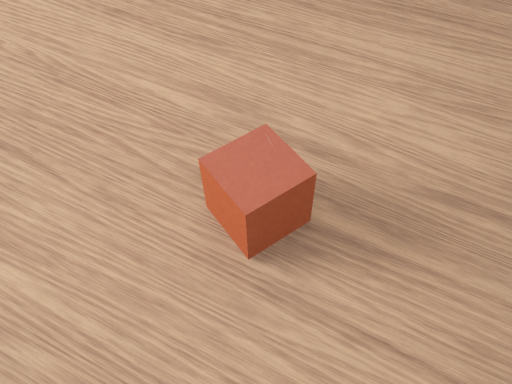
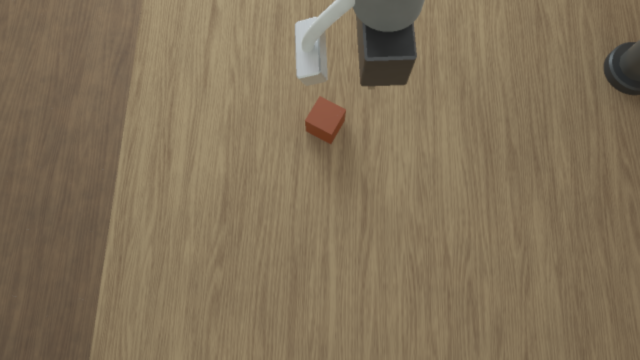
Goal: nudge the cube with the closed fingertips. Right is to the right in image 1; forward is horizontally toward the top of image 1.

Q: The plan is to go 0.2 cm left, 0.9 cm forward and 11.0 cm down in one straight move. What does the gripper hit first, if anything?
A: Nothing
